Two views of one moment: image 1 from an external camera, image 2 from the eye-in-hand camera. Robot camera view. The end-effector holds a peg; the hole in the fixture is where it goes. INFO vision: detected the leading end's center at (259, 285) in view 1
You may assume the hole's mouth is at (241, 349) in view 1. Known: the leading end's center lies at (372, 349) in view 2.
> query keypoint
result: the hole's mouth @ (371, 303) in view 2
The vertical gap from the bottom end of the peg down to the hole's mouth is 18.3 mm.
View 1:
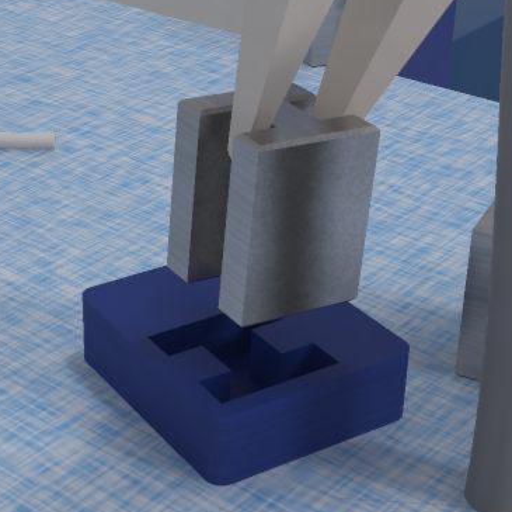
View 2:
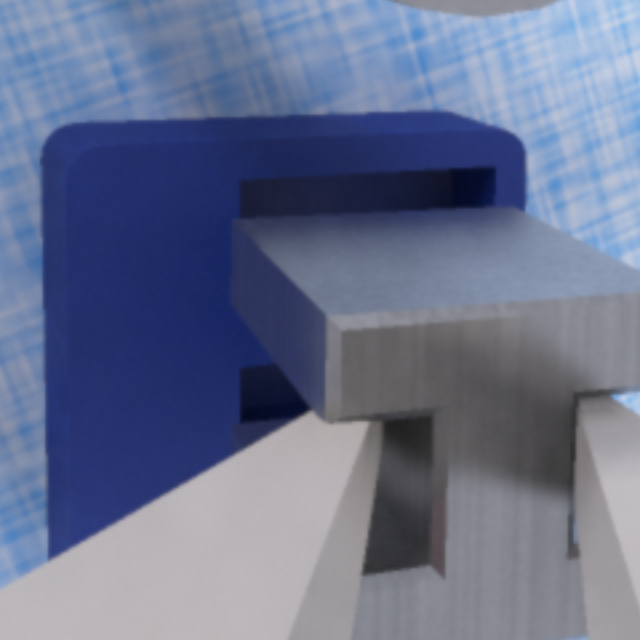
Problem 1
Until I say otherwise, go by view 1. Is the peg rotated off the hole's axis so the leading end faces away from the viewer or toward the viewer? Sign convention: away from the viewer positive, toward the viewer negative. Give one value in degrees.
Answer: -2
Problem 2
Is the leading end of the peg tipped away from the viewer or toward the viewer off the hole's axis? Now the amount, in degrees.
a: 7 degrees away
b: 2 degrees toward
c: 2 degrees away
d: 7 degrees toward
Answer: b
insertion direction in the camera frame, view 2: [-0.48, -0.13, 0.87]
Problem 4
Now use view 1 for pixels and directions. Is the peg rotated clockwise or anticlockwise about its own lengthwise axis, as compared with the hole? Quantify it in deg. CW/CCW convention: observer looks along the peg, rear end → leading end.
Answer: 0 degrees
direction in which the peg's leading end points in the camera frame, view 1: [-0.04, 0.90, 0.44]
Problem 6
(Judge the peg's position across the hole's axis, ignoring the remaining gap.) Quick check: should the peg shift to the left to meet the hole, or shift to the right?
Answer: It should shift to the left.
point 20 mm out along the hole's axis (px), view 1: (243, 287)
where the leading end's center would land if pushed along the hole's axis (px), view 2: (330, 315)
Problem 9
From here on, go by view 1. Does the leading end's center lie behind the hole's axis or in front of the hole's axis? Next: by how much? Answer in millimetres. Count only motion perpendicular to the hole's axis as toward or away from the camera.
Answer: behind, 4.7 mm
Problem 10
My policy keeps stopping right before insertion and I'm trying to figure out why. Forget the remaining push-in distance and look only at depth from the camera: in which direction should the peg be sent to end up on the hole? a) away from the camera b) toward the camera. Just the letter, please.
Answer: b
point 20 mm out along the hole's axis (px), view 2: (421, 338)
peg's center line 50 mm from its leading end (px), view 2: (505, 480)
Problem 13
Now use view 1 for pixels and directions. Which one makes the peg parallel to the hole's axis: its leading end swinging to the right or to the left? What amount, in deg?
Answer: right, 3 degrees
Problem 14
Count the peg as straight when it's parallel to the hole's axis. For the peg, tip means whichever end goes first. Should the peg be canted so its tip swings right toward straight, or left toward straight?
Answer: Right
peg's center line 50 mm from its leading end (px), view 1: (277, 116)
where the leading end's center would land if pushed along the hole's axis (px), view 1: (257, 341)
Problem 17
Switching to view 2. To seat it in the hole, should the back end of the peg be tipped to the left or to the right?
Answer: right
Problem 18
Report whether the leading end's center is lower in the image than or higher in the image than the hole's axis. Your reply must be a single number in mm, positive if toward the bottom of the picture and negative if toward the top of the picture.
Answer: 1.0
